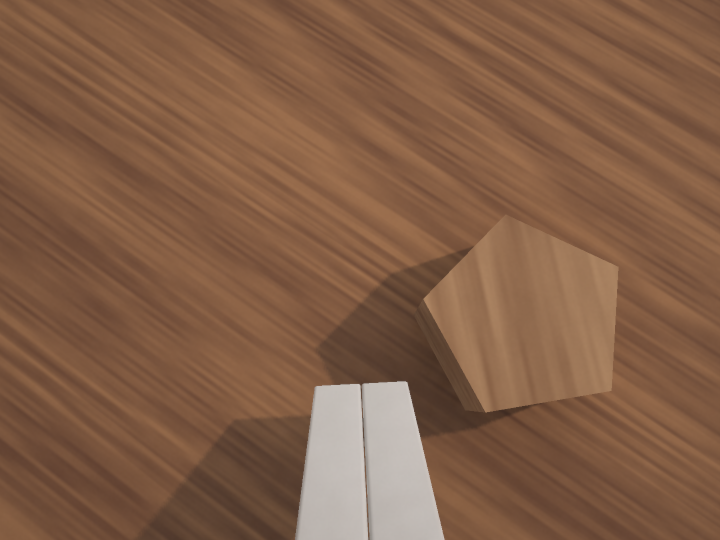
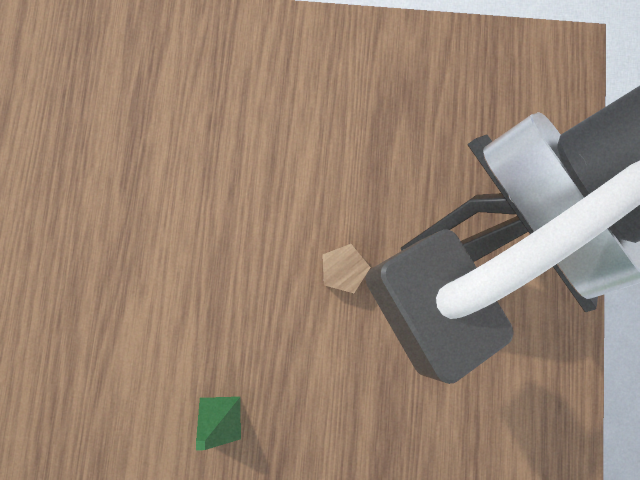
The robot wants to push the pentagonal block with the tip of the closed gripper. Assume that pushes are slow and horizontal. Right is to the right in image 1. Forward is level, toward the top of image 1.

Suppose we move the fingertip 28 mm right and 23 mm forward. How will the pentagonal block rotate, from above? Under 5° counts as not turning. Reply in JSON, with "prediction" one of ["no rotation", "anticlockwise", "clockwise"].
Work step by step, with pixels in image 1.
The push goes from [362, 407] to [501, 293].
In image 1, it goes mostly right.
The center of mass is at [514, 321]. Projected to the push's height, it's at [518, 319].
The push's line passes above the center of mass.
Pushing right, above the center of mass, turns it clockwise.
Answer: {"prediction": "clockwise"}
